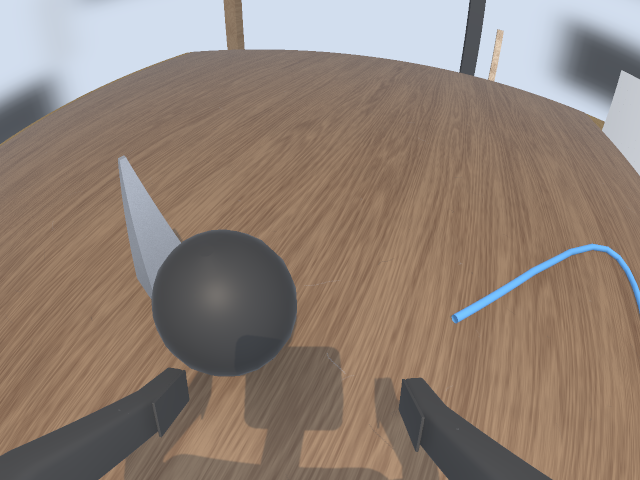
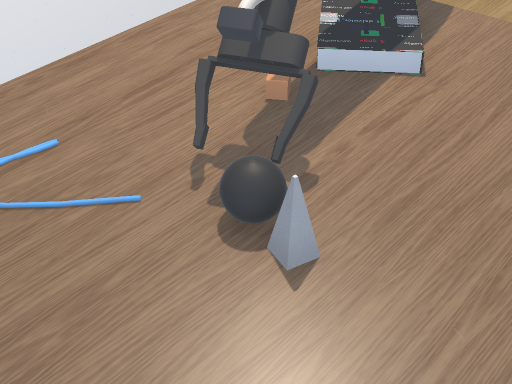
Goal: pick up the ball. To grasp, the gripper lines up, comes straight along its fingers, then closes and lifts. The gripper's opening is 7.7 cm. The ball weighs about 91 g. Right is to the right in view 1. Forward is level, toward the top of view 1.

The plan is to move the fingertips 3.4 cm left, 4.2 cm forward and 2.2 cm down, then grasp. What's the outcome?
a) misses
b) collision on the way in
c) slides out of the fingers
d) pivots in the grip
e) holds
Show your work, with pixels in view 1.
Open fingertips: (159, 319) and (307, 329)
Their height above the table: 1.7 cm
Way in: clear.
The fingers overlap it by 4.1 cm from their tips.
Width at the pads: 6.3 cm
Once gripped, the pads press on it about 15° from head-on.
Weight: about 91 g
Center of mass: (224, 303)
The pads can hold that.
Answer: e
